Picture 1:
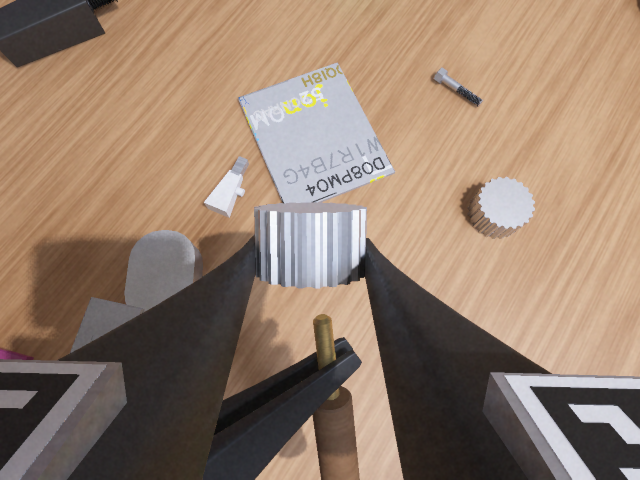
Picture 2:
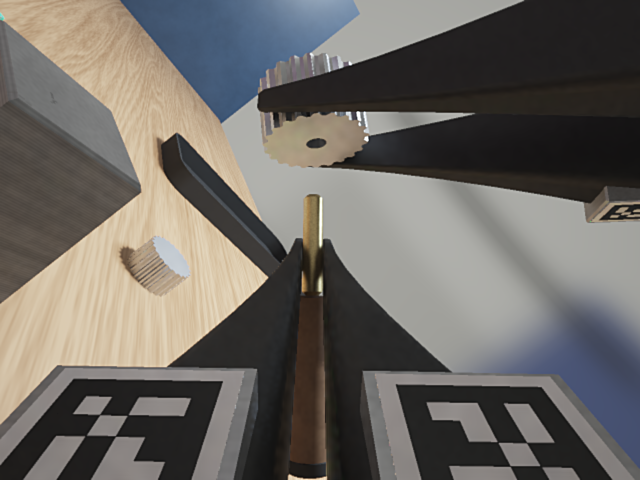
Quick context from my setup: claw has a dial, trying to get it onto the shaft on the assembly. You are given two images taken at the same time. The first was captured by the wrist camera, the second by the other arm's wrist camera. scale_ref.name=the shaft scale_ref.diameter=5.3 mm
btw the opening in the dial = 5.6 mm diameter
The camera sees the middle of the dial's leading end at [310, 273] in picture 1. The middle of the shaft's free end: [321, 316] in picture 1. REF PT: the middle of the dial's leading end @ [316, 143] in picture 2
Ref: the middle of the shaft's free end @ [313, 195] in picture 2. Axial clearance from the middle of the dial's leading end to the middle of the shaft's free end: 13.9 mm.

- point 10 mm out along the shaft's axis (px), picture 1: [318, 284]
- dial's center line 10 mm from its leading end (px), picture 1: [310, 235]
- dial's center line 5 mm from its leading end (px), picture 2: [314, 127]
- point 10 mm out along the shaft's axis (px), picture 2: [313, 159]
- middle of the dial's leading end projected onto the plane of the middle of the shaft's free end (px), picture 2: [315, 193]
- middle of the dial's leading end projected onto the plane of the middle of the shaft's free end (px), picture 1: [316, 319]
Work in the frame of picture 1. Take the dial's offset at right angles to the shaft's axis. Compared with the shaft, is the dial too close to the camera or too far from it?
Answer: Too close
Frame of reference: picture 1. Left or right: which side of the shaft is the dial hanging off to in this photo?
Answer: left
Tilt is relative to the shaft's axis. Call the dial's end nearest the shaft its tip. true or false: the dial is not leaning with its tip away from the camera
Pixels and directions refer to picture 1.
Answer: true
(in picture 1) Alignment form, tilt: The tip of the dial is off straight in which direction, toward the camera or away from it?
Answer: The tip is off straight by 9° toward the camera.
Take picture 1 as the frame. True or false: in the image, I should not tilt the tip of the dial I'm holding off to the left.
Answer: True
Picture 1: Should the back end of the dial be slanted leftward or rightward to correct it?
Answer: It should be slanted leftward.
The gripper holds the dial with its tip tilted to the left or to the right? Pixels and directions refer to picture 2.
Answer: The tip is tilted to the right.
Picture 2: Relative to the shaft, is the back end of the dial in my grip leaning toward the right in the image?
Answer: No
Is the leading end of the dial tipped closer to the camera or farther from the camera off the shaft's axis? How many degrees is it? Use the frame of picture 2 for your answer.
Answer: 8° closer
